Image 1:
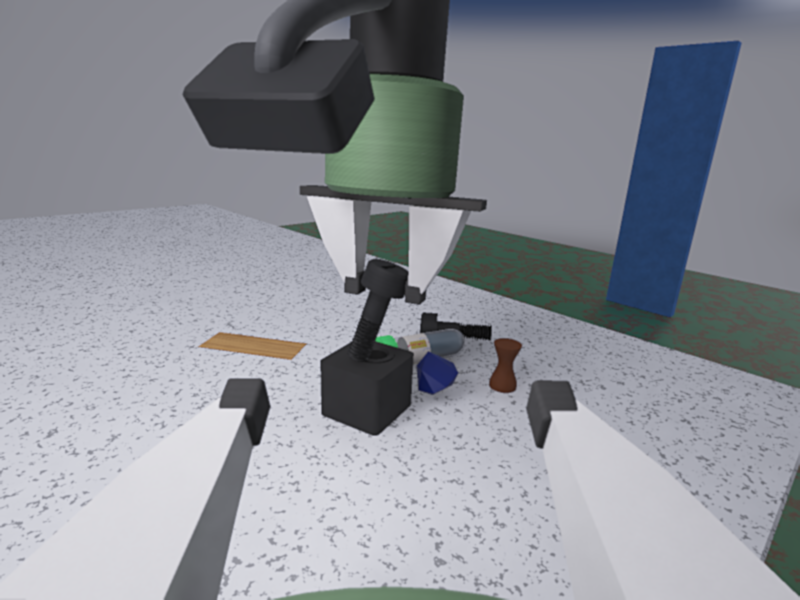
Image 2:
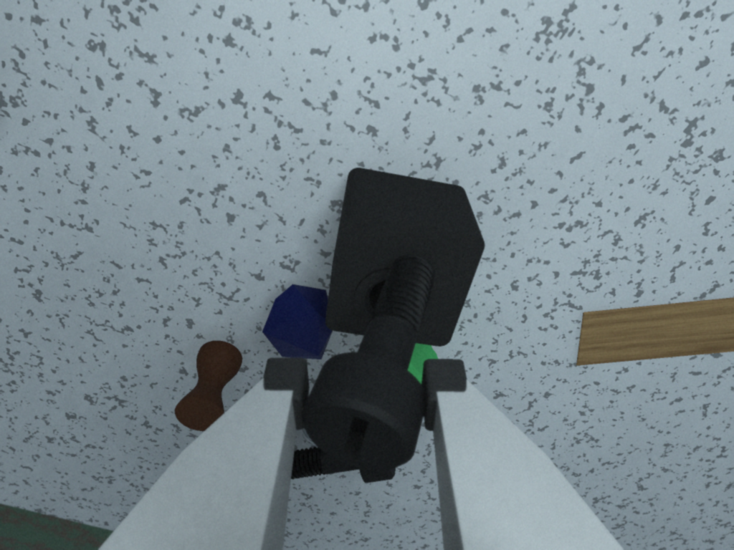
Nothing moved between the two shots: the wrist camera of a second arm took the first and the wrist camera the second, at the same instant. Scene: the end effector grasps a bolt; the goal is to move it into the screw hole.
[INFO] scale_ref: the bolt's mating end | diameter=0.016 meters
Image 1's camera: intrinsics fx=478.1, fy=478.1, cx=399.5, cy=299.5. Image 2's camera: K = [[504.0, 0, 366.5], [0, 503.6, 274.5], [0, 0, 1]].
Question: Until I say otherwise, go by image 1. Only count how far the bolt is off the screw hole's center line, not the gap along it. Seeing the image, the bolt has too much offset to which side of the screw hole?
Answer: The left

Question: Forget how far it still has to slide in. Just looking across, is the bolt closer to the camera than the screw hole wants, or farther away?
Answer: closer

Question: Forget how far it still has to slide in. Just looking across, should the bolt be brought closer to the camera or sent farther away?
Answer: farther away

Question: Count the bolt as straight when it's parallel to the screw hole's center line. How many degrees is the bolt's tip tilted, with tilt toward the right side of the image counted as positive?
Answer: -18°

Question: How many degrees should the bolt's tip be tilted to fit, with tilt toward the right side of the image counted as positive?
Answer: 18°
